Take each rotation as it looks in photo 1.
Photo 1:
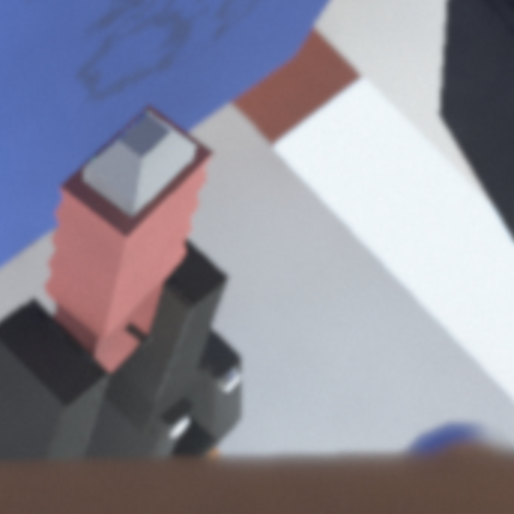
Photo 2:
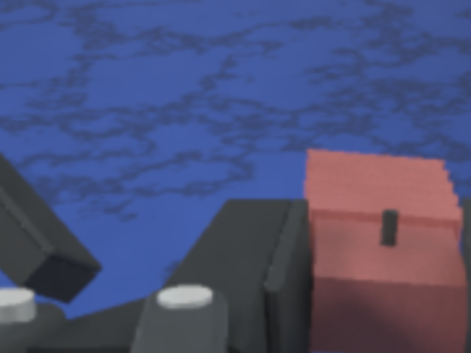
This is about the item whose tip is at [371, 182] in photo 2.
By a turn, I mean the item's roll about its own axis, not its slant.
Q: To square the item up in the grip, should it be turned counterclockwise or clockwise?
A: clockwise
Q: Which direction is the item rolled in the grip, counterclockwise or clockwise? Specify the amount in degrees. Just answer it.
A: 6 deg counterclockwise
